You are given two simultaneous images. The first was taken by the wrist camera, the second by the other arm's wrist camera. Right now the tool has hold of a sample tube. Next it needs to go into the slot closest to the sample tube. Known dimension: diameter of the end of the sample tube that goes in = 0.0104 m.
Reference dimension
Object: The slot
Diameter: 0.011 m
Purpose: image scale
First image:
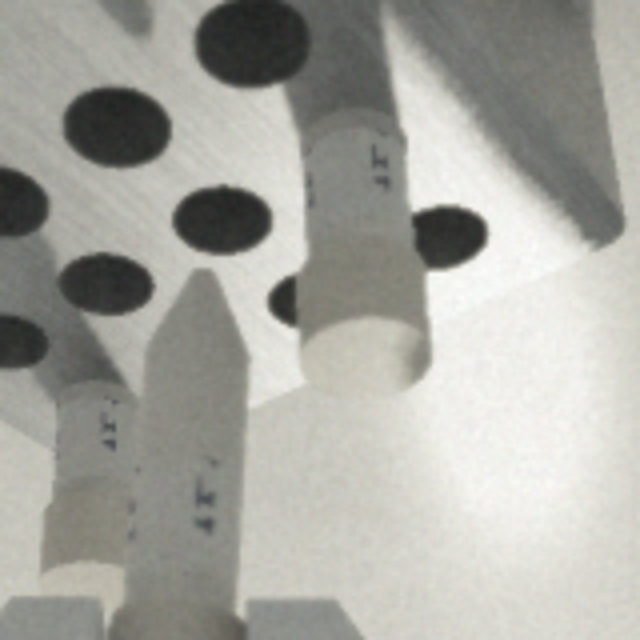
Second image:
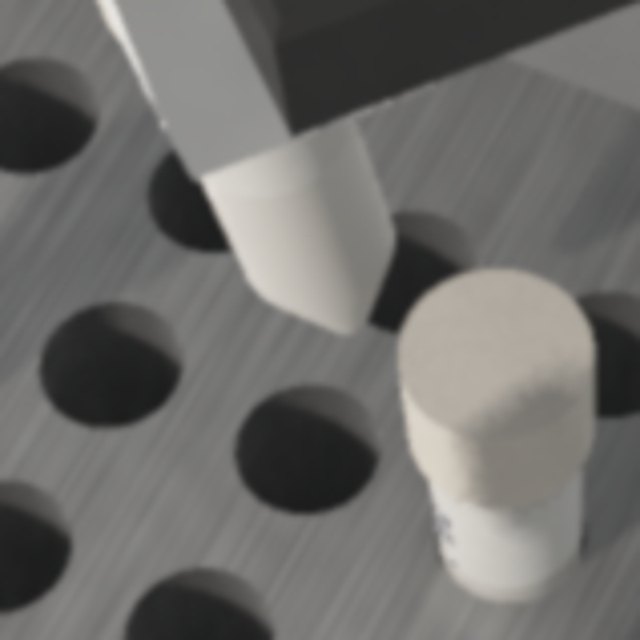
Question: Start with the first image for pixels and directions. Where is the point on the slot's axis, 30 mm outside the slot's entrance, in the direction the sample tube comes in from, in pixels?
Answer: (223, 458)
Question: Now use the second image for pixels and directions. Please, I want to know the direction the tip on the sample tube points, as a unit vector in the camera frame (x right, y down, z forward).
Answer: [0.14, 0.37, 0.92]
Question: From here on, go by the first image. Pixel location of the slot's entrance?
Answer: (223, 221)
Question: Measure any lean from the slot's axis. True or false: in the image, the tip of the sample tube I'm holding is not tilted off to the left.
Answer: True
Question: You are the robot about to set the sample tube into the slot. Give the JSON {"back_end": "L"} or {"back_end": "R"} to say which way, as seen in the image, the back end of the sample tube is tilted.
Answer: {"back_end": "L"}
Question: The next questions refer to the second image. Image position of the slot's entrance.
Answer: (307, 449)
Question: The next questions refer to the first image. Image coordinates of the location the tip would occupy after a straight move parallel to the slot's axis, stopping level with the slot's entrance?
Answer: (204, 185)
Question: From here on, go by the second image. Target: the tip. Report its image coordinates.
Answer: (348, 318)
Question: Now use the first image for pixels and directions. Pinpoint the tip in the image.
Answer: (204, 274)
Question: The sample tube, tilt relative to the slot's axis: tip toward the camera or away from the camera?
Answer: toward
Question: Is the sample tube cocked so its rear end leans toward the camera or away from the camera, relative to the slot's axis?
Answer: away
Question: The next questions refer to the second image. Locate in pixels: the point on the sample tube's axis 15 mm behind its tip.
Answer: (298, 197)
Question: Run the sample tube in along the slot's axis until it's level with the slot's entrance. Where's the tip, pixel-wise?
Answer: (363, 400)
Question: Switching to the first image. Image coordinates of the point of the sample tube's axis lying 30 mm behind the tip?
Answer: (183, 551)
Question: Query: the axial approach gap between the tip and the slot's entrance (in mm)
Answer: 11.8 mm
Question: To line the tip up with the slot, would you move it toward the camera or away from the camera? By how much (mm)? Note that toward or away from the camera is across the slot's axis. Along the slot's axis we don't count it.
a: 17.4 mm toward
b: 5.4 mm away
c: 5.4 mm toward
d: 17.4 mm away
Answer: b
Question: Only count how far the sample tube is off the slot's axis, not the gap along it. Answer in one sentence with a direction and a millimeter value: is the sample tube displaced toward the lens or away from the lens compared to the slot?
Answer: It is displaced 5.4 mm toward the lens.
